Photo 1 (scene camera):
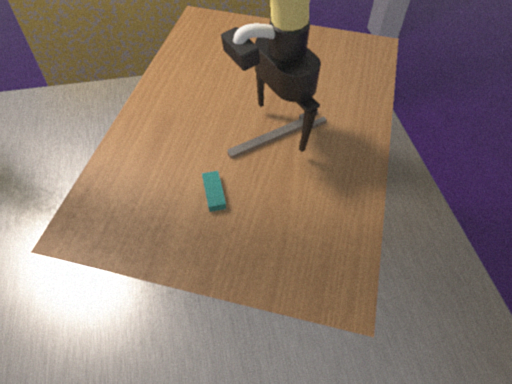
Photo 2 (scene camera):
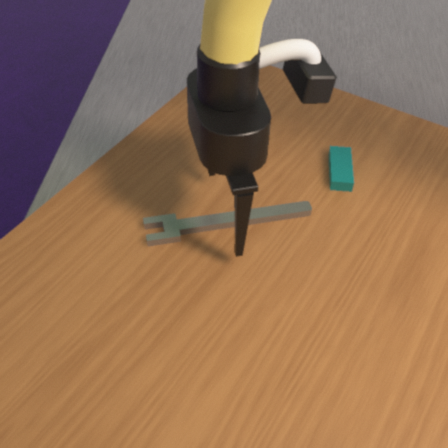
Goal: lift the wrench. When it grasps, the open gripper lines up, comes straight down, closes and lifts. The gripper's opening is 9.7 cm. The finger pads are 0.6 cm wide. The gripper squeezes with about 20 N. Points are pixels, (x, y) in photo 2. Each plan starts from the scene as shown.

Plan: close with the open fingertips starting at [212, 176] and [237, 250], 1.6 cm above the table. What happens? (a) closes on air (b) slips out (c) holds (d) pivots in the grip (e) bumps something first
a

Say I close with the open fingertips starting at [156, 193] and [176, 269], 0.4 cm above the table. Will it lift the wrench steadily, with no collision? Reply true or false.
true

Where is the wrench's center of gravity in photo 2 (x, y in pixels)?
[222, 220]

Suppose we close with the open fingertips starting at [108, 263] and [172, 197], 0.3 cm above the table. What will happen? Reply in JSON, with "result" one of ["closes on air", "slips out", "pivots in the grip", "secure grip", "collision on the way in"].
{"result": "slips out"}

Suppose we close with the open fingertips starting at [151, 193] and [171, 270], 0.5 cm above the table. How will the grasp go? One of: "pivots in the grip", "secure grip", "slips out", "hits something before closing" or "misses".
secure grip

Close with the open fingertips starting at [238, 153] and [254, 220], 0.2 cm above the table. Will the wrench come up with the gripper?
No.

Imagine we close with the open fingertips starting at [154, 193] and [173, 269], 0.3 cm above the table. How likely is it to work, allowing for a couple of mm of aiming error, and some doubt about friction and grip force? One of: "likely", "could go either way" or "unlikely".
likely
